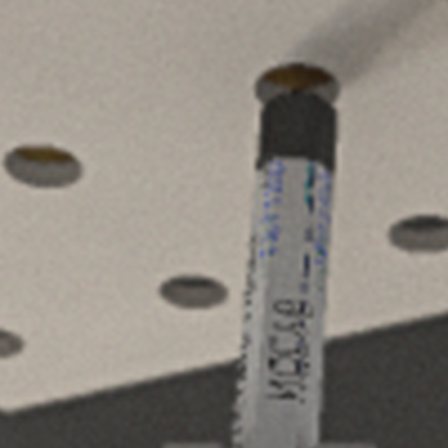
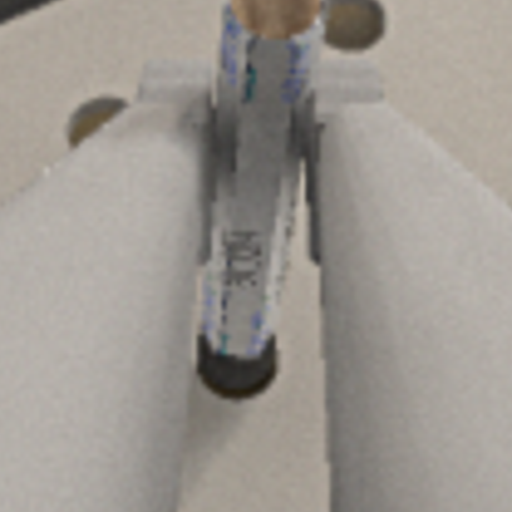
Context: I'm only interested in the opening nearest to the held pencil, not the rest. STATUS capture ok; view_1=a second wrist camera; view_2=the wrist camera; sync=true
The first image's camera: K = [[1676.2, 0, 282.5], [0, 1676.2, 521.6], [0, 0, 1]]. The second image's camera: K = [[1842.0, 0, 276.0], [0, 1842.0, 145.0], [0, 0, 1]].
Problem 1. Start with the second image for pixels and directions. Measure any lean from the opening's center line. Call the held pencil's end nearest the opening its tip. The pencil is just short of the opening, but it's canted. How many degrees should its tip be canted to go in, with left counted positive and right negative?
-2.5°
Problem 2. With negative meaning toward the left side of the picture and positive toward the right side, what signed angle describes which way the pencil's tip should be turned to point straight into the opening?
+2.5°
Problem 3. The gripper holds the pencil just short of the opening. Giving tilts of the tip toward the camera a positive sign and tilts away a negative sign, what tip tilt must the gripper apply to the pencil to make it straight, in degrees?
-2.3°
